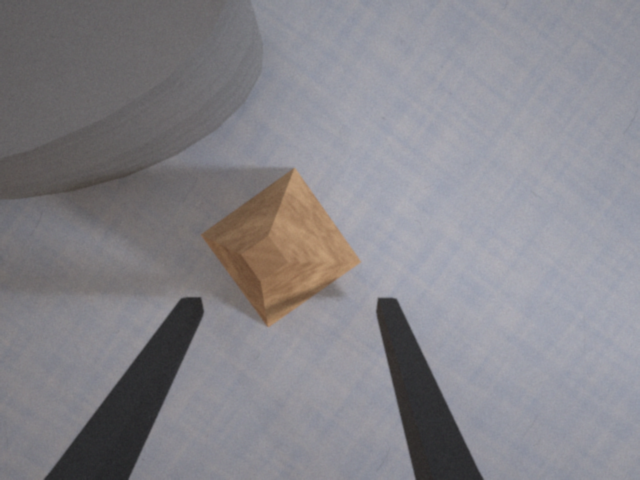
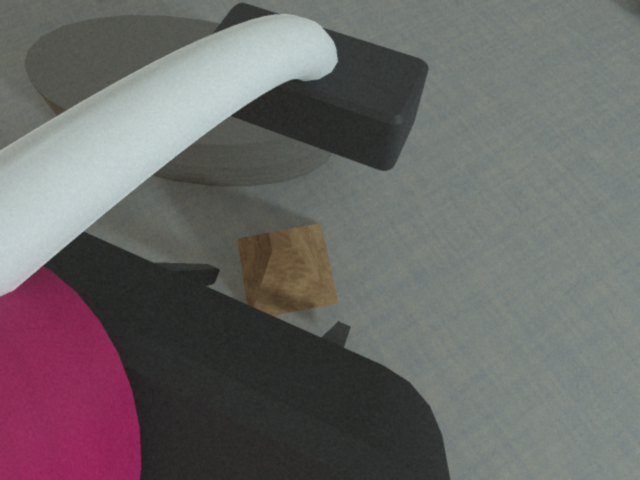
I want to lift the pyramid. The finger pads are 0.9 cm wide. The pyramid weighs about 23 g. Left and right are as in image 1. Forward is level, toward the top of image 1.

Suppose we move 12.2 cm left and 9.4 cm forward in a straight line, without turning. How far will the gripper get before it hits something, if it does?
About 1.9 cm
